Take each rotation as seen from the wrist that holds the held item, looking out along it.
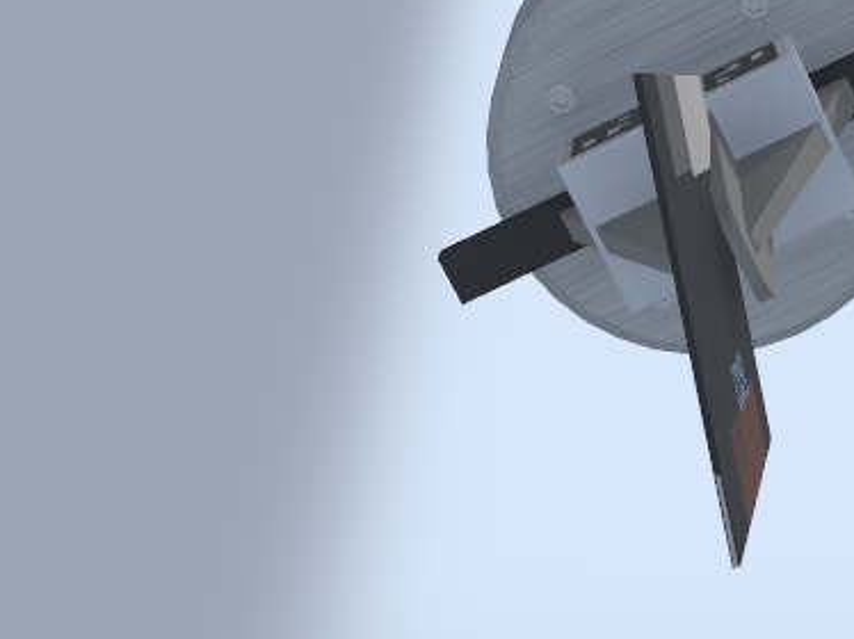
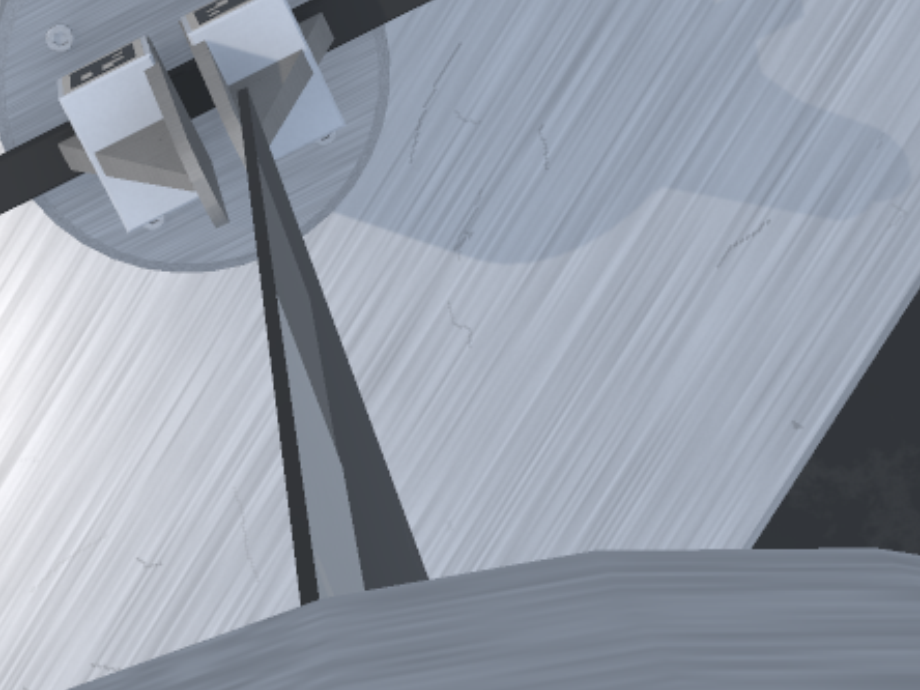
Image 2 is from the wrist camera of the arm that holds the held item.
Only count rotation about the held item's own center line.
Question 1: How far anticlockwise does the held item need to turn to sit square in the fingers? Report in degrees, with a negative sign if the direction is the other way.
-14
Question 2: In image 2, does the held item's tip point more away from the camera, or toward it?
Away
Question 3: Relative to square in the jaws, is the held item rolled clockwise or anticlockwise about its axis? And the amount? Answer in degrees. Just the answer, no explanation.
Anticlockwise, 14°
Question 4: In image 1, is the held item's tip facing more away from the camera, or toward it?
Toward
